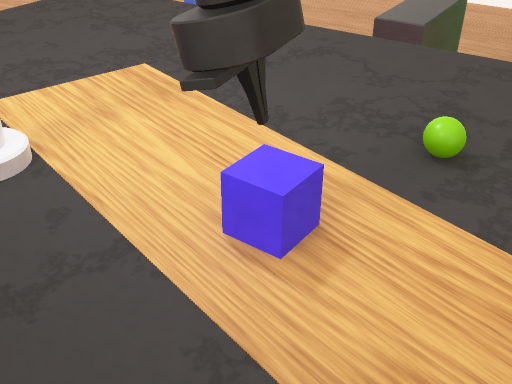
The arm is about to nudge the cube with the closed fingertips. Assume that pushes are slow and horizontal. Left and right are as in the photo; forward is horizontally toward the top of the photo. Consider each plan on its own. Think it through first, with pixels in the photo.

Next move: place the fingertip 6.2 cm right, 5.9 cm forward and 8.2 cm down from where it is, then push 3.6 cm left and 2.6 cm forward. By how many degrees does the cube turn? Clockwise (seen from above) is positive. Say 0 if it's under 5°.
Center of mass: [272, 199]
Path: [339, 185] to [292, 168]
Looking along the push, its line passes 2.2 cm right of the center of mass.
Pushing on the right turns it counterclockwise.
Answer: -29

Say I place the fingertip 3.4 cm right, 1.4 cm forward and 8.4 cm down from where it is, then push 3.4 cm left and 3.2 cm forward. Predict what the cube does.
Center of mass: [272, 199]
Path: [307, 218] to [261, 195]
Looking along the push, its line passes 2.4 cm left of the center of mass.
Pushing on the left turns it clockwise.
Answer: It slides, and turns clockwise by about 25° (seen from above).

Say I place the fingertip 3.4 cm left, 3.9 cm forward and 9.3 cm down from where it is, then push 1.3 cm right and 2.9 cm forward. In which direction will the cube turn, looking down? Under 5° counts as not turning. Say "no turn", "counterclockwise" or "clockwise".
Center of mass: [272, 199]
Path: [217, 209] to [234, 190]
Looking along the push, its line passes 2.7 cm left of the center of mass.
Pushing on the left turns it clockwise.
Answer: clockwise

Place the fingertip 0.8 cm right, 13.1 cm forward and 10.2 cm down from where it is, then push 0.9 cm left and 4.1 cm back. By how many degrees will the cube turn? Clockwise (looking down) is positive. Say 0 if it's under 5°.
Center of mass: [272, 199]
Path: [268, 162] to [259, 185]
Looking along the push, its line passes 1.5 cm right of the center of mass.
Pushing on the right turns it counterclockwise.
Answer: -15
